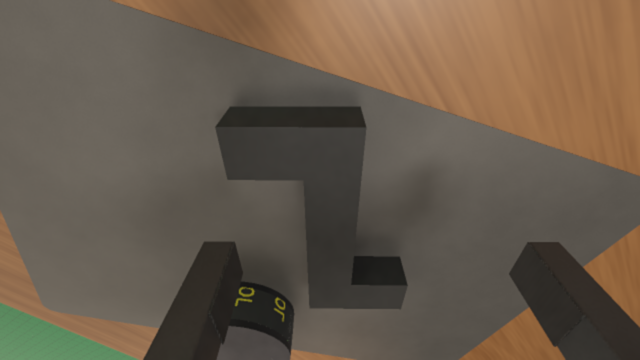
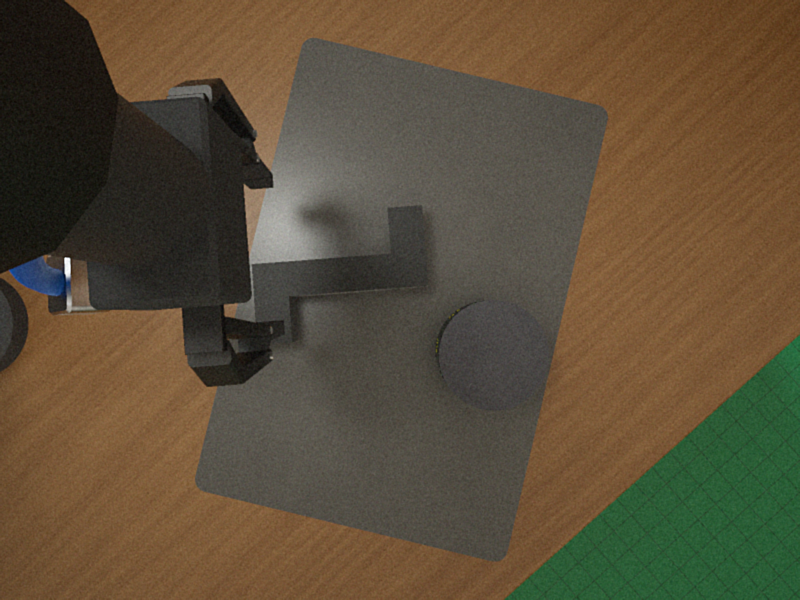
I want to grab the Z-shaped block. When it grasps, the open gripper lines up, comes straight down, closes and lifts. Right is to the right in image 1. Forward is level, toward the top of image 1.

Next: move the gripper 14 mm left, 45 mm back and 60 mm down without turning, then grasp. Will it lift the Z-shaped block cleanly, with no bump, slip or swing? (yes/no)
yes

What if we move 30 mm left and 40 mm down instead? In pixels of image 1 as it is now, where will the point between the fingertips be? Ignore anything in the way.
(296, 186)

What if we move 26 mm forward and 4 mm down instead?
(385, 190)

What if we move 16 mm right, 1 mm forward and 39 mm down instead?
(400, 187)
